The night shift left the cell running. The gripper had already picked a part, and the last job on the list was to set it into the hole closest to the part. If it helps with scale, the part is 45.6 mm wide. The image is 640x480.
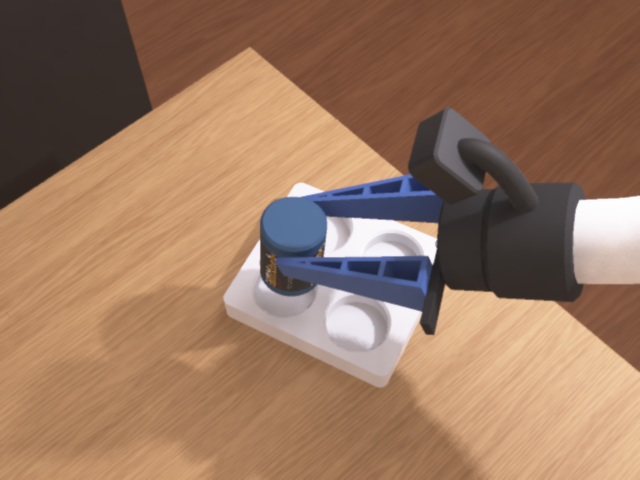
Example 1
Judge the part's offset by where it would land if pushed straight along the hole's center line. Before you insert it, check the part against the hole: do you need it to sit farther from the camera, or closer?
Farther
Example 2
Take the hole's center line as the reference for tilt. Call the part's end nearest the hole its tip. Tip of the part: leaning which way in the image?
Left
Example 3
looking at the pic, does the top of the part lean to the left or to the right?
right
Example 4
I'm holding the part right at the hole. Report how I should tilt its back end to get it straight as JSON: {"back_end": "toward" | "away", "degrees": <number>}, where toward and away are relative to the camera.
{"back_end": "toward", "degrees": 3}
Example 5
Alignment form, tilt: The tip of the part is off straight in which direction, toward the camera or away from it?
The tip is off straight by 3° toward the camera.
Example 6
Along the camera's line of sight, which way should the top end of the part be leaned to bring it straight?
Toward the camera
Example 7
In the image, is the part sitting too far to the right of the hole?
Yes
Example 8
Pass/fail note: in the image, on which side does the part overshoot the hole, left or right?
Right
